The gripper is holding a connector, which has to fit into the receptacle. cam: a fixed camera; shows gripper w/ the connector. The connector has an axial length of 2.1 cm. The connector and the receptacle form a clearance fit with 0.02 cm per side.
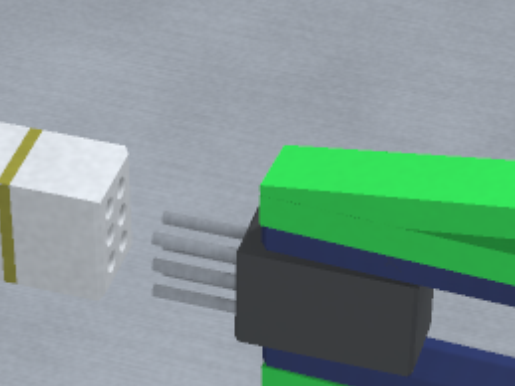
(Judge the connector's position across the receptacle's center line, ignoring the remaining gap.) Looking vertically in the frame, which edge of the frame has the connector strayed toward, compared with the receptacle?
The bottom edge
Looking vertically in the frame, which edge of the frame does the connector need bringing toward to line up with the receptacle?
The top edge
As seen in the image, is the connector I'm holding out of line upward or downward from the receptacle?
downward
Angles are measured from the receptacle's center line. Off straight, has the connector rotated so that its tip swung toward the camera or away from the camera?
Toward the camera
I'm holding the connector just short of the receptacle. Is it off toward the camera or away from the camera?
It's off away from the camera.
